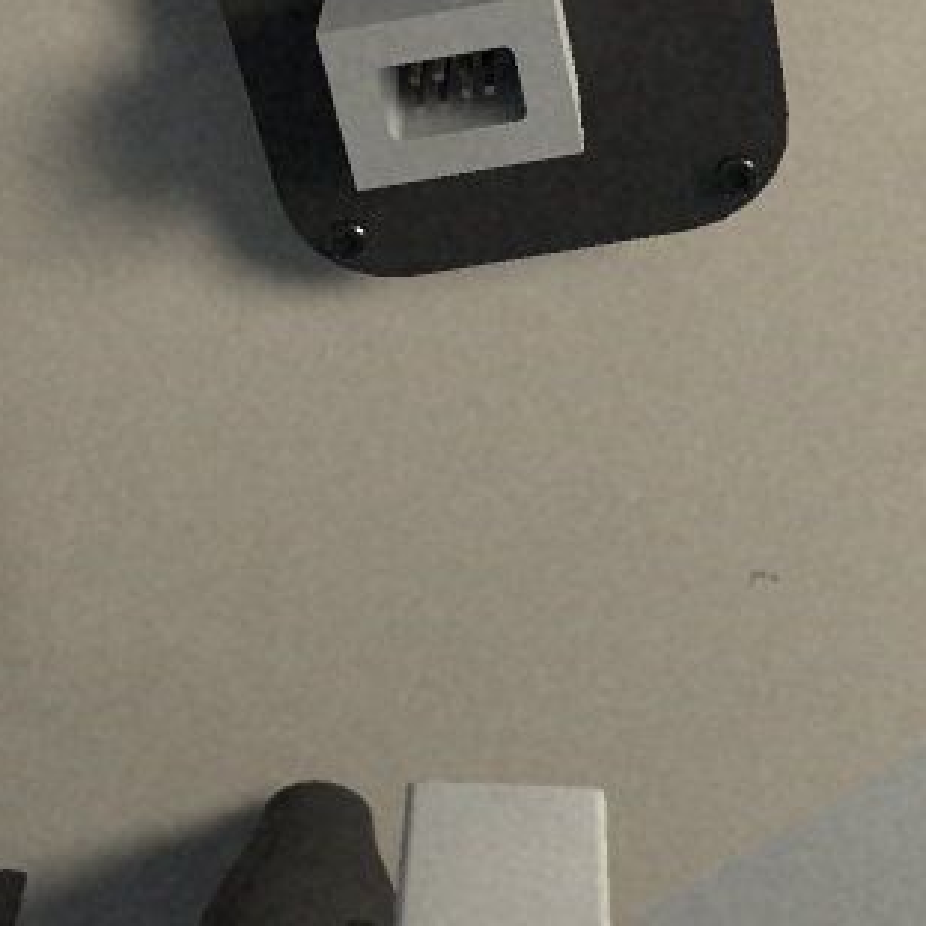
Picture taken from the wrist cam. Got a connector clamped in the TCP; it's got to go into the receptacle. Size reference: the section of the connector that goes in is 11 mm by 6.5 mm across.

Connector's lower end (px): (504, 822)
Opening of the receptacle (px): (451, 94)
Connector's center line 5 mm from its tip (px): (502, 901)
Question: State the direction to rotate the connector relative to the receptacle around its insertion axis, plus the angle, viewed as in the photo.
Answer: counterclockwise, 12°
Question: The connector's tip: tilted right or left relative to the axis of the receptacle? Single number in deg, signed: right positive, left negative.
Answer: 2
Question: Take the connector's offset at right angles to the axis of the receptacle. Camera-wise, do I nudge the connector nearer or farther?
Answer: nearer
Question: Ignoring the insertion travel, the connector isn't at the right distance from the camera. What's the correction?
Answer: Bring it closer to the camera.
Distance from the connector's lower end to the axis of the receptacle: 18.5 mm
